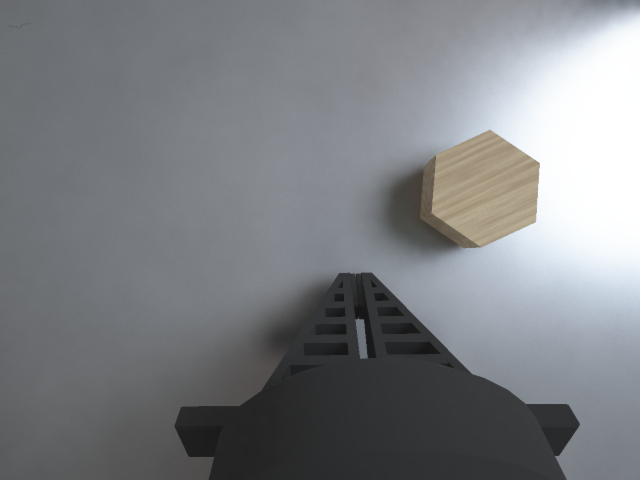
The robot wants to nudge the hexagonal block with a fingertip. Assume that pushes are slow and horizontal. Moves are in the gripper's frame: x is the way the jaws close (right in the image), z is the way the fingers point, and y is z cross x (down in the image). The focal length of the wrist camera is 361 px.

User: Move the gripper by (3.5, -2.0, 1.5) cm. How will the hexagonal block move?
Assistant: It slides along with almost no turn.

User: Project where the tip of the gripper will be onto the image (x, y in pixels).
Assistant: (441, 214)

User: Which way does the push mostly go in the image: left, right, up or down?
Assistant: right

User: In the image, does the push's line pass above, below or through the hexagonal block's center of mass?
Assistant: Through it

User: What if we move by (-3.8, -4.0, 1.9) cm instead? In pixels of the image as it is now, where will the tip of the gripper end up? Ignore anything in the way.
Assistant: (253, 169)

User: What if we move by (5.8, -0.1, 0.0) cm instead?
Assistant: (503, 275)

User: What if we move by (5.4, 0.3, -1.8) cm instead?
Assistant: (510, 315)
